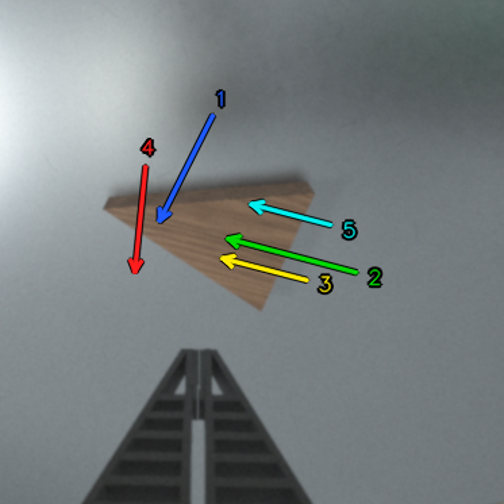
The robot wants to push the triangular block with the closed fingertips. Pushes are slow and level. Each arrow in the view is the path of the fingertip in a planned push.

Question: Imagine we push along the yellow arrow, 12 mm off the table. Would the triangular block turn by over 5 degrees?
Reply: Yes
